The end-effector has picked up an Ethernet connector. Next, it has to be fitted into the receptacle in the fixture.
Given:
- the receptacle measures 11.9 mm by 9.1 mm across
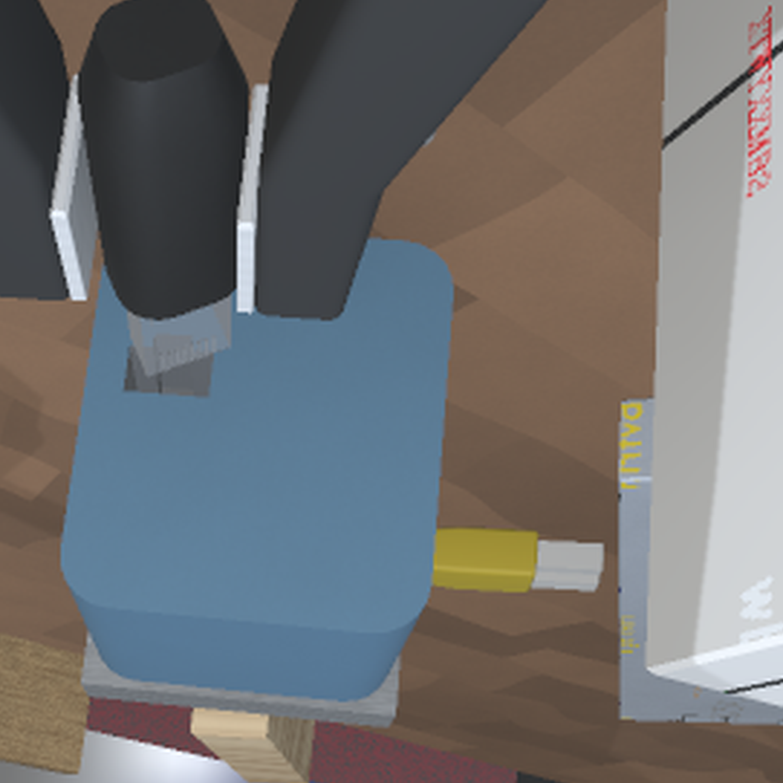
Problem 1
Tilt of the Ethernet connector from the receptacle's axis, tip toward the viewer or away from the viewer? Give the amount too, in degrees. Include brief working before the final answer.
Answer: If it were straight, the Ethernet connector would be seen about 31° from end-on
It's seen about 36° from end-on
Its tail end leans 36 - 31 = 5° away from the viewer, so its tip points toward the viewer
Answer: toward, 5°

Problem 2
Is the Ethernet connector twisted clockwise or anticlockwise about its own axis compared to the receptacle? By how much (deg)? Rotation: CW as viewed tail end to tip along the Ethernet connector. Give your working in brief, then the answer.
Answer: Across its tip, its midline runs from [139, 358] to [221, 328]
Matched to the receptacle, that would run from [136, 340] to [224, 346]
So it's rolled about 28° anticlockwise
Answer: anticlockwise, 28°

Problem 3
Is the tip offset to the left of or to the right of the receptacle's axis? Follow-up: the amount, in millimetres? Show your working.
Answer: Tip at [180, 343], receptacle at [168, 371]
Gap along the axis ≈ 8.0 mm
Pushed straight in, it lands at [183, 374]
Its miss has a component of 13.9 px to the right
Scale that way ≈ 7.22 px/mm
Offset = 13.9 / 7.22 = 1.9 mm
Answer: right, 1.9 mm

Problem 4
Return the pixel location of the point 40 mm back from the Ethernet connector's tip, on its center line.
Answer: [162, 91]

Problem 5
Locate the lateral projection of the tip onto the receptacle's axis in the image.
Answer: [165, 340]

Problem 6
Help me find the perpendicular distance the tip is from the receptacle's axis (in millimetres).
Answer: 2.1 mm
